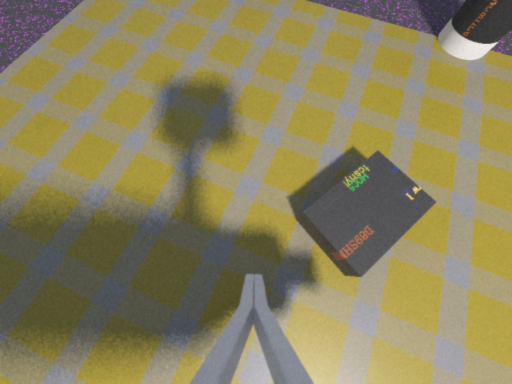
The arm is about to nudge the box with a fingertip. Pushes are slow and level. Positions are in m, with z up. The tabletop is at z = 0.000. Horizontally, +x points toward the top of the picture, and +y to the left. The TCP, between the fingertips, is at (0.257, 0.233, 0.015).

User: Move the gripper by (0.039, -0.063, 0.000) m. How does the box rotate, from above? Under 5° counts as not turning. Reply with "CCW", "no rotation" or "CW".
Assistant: no rotation

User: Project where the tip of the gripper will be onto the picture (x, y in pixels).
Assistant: (356, 215)

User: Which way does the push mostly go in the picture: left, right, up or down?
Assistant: right

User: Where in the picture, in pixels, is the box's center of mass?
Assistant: (361, 211)
